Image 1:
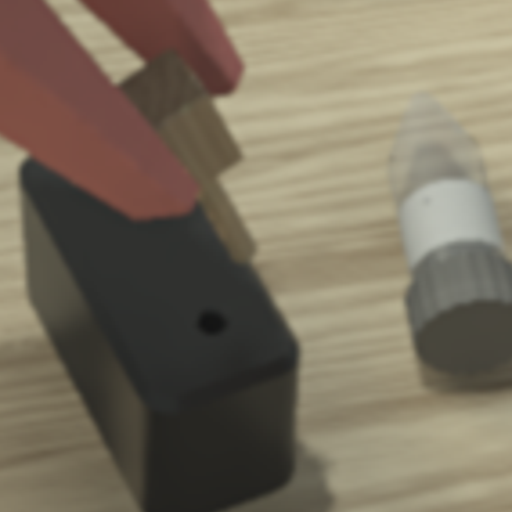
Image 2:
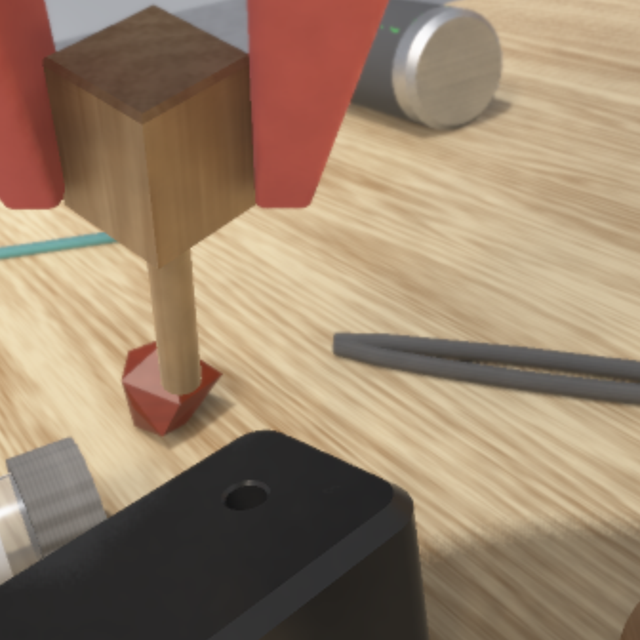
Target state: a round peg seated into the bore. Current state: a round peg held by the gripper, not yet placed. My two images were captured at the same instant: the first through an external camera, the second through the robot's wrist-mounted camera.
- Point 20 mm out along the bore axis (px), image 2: [210, 322]
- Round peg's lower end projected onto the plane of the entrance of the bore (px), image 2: [203, 481]
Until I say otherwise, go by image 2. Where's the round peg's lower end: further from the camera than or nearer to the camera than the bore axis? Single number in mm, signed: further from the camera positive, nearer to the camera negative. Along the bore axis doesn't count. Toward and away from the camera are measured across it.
4.1
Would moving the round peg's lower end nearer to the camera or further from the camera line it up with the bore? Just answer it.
Nearer
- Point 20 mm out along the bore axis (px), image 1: [213, 235]
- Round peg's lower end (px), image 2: [181, 379]
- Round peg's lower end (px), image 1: [244, 250]
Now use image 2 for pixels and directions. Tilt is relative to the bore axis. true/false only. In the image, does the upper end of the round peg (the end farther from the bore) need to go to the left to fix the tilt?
true
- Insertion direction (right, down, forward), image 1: [0.04, 0.62, 0.78]
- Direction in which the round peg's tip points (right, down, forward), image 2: [-0.01, 0.71, 0.71]
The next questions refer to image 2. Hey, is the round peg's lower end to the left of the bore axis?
Yes
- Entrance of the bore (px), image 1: [212, 321]
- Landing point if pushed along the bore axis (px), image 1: [243, 304]
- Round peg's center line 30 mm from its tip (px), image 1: [172, 125]
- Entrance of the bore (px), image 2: [245, 495]
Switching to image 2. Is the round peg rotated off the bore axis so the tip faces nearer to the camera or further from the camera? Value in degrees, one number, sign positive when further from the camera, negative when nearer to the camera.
20
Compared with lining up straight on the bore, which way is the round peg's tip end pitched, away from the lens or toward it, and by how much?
Away from the lens, 20°
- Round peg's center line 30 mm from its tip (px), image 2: [156, 133]
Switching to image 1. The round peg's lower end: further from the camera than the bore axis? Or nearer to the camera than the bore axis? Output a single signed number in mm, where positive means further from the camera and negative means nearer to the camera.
3.4
